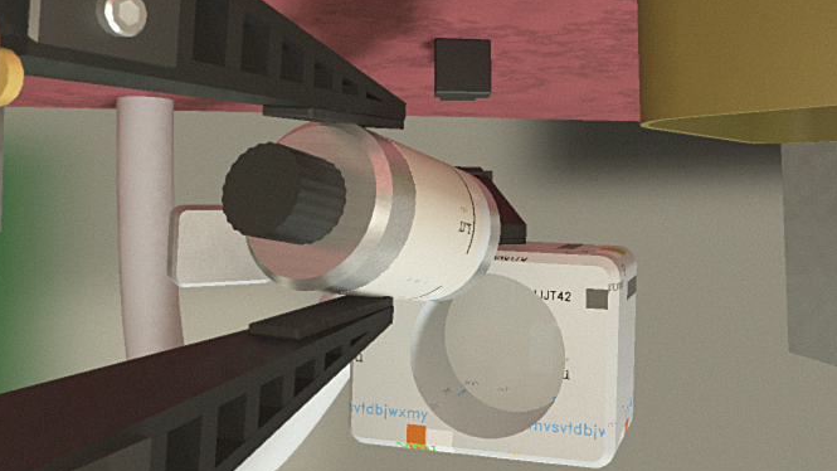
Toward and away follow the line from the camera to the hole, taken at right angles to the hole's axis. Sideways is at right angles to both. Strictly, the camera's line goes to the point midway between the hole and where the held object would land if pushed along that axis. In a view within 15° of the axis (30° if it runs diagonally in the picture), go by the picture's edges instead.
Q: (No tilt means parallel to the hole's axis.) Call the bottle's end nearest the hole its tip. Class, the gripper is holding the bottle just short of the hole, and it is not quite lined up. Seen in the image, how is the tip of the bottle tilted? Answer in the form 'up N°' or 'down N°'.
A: down 13°
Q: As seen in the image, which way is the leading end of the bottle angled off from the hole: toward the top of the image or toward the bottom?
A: bottom
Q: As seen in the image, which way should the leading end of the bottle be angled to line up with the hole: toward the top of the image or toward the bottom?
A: top
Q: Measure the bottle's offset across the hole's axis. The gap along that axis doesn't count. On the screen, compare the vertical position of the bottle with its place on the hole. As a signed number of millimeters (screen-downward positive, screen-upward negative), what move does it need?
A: +32 mm
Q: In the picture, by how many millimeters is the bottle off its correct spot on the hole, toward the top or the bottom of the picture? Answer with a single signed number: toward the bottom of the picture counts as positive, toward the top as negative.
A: -32 mm
